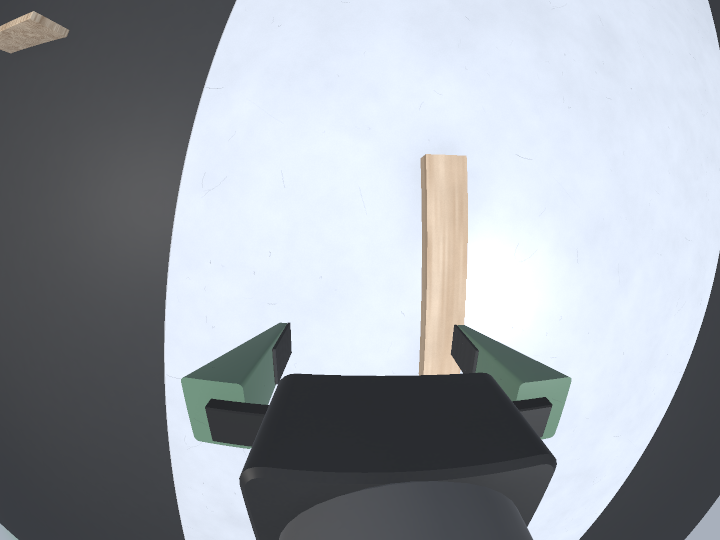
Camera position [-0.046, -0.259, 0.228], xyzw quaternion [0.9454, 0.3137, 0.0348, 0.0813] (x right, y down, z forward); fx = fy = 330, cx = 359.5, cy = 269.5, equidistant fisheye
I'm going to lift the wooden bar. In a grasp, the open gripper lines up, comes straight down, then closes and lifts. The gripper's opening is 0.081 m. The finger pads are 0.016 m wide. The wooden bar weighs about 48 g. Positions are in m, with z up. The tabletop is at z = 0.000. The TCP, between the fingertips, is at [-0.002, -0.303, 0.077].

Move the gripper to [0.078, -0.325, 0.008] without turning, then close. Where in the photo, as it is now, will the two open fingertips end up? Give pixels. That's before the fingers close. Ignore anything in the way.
[381, 384] and [481, 380]

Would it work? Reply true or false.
true
